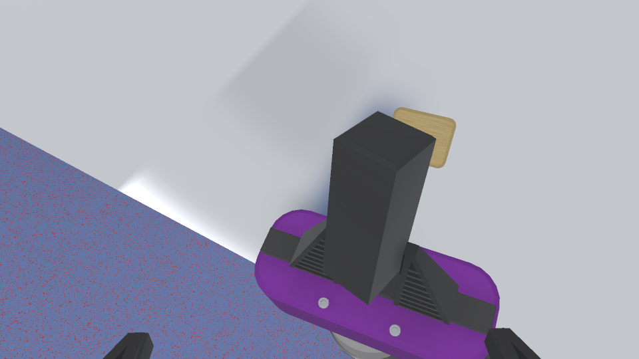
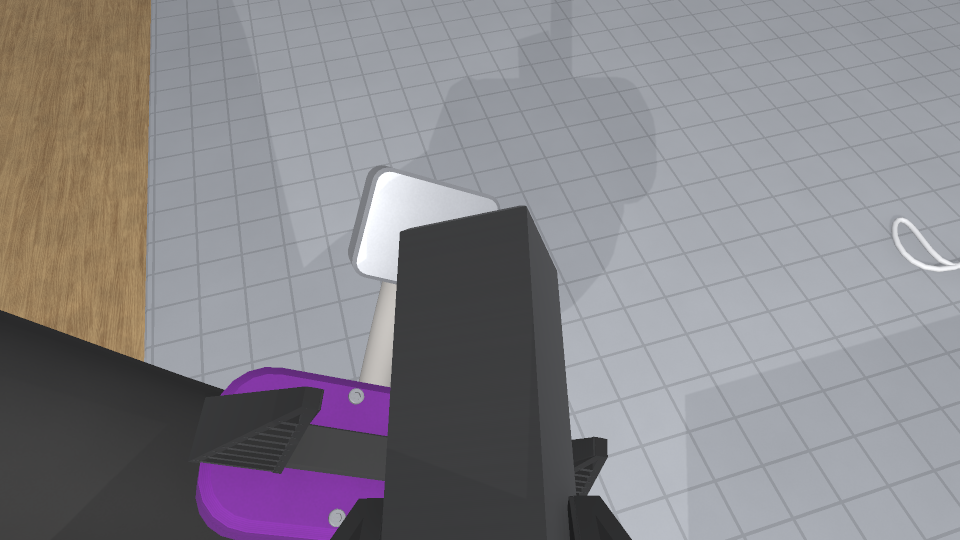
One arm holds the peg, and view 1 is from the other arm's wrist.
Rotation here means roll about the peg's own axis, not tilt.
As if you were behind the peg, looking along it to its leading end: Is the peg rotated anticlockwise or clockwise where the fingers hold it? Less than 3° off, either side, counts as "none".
Anticlockwise
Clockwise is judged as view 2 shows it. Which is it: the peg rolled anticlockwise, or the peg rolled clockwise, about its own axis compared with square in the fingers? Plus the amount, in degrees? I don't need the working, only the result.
18.5° anticlockwise
